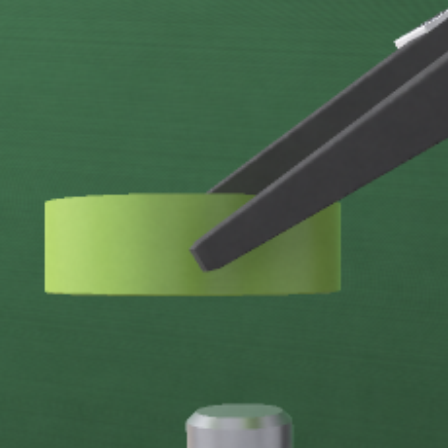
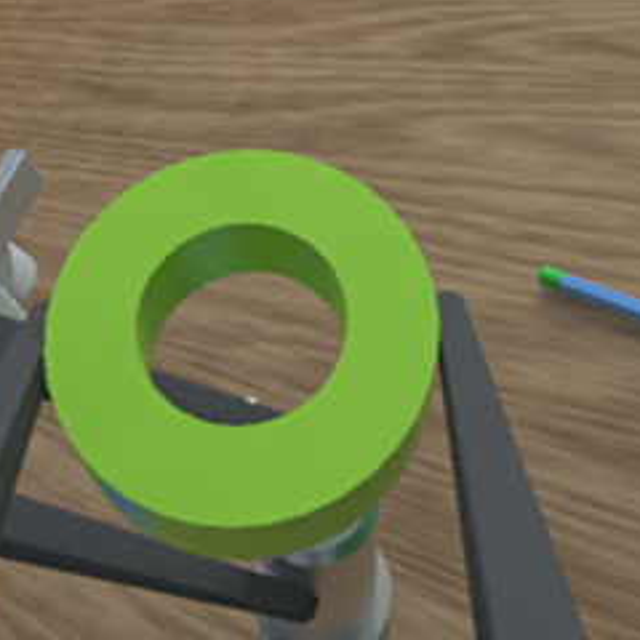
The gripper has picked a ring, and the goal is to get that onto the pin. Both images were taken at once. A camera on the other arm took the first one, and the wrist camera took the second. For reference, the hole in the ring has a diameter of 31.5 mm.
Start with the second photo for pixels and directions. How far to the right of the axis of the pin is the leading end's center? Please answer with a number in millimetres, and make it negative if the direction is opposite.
-7.5
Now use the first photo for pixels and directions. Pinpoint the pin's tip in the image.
(239, 410)
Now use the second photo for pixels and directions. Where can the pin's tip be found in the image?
(313, 491)
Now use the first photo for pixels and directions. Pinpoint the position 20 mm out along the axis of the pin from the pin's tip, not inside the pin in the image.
(238, 315)
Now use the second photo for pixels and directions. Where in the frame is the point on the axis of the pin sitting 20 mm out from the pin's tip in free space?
(309, 450)
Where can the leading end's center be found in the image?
(249, 364)
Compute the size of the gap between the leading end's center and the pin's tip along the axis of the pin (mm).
25.8
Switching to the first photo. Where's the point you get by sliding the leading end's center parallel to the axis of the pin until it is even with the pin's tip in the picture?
(196, 421)
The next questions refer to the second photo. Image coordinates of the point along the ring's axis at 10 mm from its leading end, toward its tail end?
(244, 338)
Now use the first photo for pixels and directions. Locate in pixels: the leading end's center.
(194, 291)
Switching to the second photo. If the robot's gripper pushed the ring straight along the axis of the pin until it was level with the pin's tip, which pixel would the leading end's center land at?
(259, 423)
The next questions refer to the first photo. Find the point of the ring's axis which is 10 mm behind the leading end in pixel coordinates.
(194, 240)
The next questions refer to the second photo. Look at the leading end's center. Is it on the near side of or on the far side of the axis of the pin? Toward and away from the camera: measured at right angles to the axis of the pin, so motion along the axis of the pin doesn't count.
far side
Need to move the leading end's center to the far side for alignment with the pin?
no
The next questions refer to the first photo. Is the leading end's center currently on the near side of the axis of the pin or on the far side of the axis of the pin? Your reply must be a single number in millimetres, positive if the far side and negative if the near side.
-11.9
